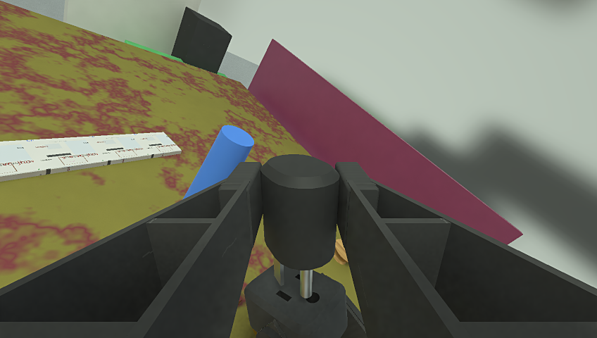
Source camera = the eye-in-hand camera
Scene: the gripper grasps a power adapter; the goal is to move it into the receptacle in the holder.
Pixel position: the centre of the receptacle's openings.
(302, 291)
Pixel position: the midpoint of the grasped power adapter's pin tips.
(298, 283)
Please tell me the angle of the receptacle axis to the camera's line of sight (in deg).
48.5
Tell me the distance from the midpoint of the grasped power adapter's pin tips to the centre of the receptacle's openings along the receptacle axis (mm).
8.4
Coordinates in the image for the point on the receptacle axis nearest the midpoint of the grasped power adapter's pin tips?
(300, 275)
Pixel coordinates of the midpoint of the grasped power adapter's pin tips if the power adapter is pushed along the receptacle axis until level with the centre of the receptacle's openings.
(300, 300)
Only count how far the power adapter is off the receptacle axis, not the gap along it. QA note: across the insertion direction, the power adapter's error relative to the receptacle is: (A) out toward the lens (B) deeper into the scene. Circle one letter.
A
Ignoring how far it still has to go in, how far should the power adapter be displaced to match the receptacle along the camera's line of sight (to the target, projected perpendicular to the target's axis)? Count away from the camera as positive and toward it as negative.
+4.7 mm
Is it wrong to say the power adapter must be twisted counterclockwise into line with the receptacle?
No
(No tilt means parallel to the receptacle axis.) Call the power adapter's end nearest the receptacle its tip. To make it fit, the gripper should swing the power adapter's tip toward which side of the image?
Right
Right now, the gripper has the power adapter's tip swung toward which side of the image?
Left
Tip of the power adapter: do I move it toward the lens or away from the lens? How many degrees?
Toward the lens, 6.5°
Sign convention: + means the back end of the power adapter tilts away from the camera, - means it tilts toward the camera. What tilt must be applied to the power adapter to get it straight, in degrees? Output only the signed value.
+6.5
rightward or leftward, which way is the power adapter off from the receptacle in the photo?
leftward
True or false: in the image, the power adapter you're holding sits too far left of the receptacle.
True
